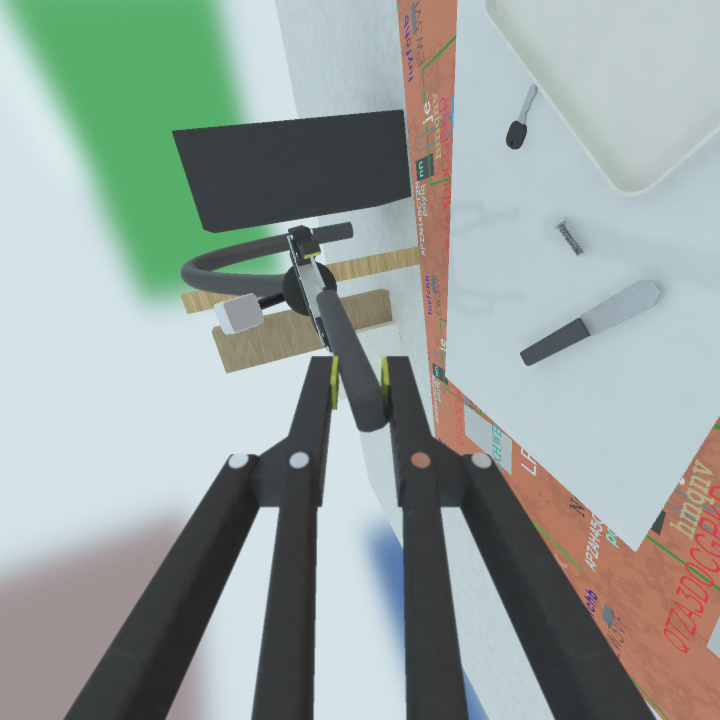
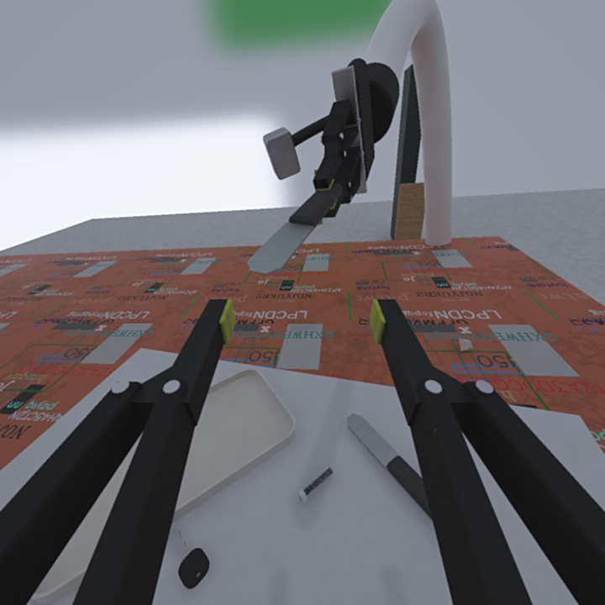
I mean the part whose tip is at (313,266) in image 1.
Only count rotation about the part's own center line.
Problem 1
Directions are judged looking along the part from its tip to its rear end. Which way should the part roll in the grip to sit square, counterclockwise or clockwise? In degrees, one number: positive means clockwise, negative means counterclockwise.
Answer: -12
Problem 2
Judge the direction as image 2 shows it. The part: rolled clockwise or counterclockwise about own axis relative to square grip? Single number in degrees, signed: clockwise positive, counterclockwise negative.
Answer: 12
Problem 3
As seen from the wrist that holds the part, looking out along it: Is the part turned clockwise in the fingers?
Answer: no
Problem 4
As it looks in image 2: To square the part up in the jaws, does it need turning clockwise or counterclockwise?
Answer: counterclockwise
